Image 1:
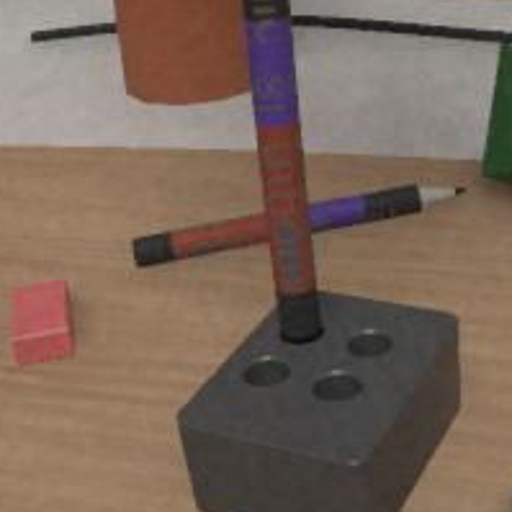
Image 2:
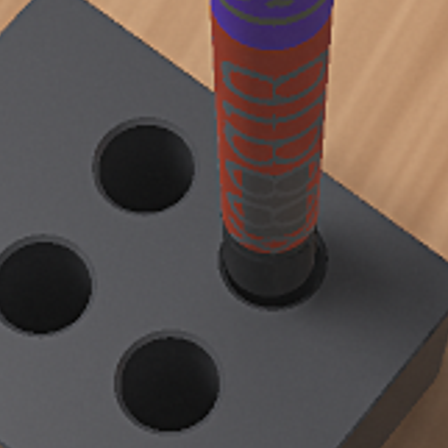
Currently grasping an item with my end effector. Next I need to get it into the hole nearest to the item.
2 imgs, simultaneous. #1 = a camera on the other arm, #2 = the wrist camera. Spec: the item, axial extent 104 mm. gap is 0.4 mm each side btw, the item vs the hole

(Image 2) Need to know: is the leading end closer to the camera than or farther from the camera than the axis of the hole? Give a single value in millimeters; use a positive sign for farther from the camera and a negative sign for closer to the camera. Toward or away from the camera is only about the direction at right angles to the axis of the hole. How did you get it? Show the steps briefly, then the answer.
Image 2: leading end at (269, 257), hole at (273, 259)
Image 1: leading end at (301, 330), hole at (301, 330)
Let g be the gap along the axis, d the offset away from image 2's camera, and s the offset to the right in image 2
s ≈ -0.3 mm
In image 2 it looks 0.2 mm out along the axis: 0.38 g + 0.93 d = 0.2
In image 1 it looks 0.0 mm out along the axis: 0.85 g - 0.07 d + 0.53 s = 0.0
Solving: g = 0.2 mm, d = 0.1 mm
Answer: 0.1

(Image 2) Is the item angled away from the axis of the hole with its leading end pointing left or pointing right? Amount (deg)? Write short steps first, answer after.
Leading end at (269, 257)
30 mm back along its center line: (270, 118)
If it were straight, that would be at (268, 119)
The difference has a component of 2.2 px right
At about 12.11 px/mm, that's 2.2 / 12.11 = 0.2 mm
Its back end leans asin(0.2 / 30) = 0° that way
Answer: 0 degrees

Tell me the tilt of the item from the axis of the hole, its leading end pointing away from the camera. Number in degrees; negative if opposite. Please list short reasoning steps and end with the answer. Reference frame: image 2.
Leading end at (269, 257)
30 mm back along its center line: (270, 118)
If it were straight, that would be at (268, 119)
The difference has a component of 1.4 px farther from the camera
At about 11.08 px/mm, that's 1.4 / 11.08 = 0.1 mm
Its back end leans asin(0.1 / 30) = 0° that way
Answer: 0
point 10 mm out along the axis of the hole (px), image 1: (296, 291)
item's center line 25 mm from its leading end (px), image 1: (288, 228)
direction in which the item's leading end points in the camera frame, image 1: [0.01, 0.85, 0.53]
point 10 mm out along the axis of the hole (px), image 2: (272, 219)
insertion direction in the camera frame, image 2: [0.00, 0.25, 0.97]
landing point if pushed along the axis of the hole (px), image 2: (269, 258)
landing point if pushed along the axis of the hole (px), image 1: (301, 331)

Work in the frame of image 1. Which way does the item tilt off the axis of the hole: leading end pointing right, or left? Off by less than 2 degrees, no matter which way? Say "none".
none

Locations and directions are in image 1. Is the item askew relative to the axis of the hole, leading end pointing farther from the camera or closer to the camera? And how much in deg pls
0 degrees
